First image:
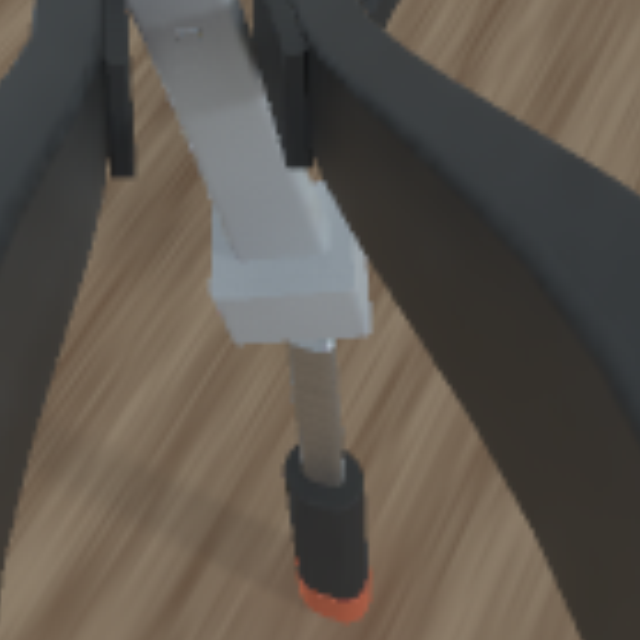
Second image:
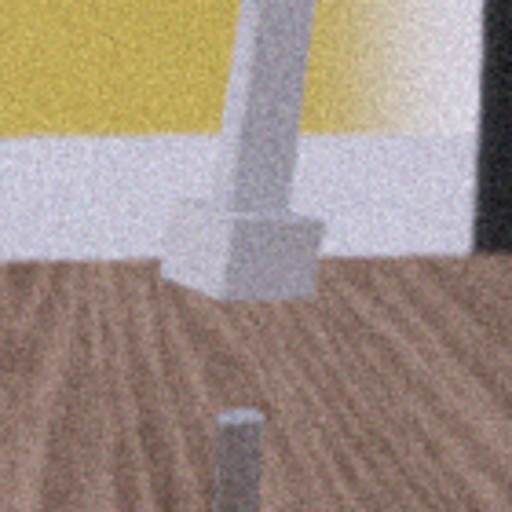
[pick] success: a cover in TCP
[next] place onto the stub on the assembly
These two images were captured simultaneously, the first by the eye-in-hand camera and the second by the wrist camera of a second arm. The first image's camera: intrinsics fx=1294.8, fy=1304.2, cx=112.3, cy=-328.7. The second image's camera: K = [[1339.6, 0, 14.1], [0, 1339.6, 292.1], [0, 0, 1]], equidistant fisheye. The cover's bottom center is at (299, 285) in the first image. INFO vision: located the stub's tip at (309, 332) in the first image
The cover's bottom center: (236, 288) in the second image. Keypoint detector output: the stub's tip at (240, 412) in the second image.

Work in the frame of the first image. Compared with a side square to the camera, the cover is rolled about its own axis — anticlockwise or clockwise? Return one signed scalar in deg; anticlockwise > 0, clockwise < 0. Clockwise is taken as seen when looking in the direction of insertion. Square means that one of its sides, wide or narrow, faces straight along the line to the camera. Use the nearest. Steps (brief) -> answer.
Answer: Across its bottom, its midline runs from (233, 290) to (368, 280)
Square to the camera, that would run from (236, 313) to (362, 257)
So it's rolled about 20° clockwise
Answer: -20

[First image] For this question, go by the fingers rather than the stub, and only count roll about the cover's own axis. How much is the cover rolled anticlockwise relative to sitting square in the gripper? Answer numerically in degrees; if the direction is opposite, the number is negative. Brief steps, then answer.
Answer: Across its bottom, its midline runs from (233, 290) to (368, 280)
Square in the fingers, that would run from (233, 298) to (367, 272)
So it's rolled about 7° clockwise
Answer: -7

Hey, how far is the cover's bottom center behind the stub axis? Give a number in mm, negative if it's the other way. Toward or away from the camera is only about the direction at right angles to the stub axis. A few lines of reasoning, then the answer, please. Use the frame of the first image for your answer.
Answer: The first image: bottom at (299, 285), stub at (309, 332)
The second image: bottom at (236, 288), stub at (240, 412)
Let g be the gap along the axis, d the offset away from the first image's camera, and s the offset to the right in the first image
s ≈ -0.7 mm
In the first image it looks 5.5 mm out along the axis: 0.42 g + 0.91 d = 5.5
In the second image it looks 17.5 mm out along the axis: 0.93 g - 0.26 d - 0.25 s = 17.5
Solving: g = 18.0 mm, d = -2.3 mm
Answer: -2.3

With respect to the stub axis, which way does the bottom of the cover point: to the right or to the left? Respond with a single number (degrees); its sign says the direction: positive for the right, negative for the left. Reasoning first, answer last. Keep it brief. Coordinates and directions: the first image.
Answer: Bottom at (299, 285)
50 mm back along its center line: (202, 48)
If it were straight, that would be at (275, 51)
The difference has a component of 73.4 px to the left
At about 9.33 px/mm, that's 73.4 / 9.33 = 7.9 mm
Its rear end leans asin(7.9 / 50) = 9° that way, so its bottom points to the right
Answer: 9

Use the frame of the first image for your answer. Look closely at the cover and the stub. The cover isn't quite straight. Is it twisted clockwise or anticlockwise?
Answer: anticlockwise

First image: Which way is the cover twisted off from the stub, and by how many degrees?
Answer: Counterclockwise, 16°
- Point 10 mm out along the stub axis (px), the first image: (306, 297)
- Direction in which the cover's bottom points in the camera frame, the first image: [0.29, 0.77, 0.56]
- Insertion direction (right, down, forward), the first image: [0.14, 0.78, 0.61]
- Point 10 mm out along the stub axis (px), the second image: (242, 346)
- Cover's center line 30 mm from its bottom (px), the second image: (268, 78)
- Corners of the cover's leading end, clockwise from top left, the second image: (157, 276), (250, 276), (315, 300), (221, 302)
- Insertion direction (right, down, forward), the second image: [0.02, 0.96, 0.28]
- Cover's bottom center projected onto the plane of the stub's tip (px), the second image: (233, 406)
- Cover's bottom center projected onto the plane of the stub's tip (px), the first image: (306, 350)
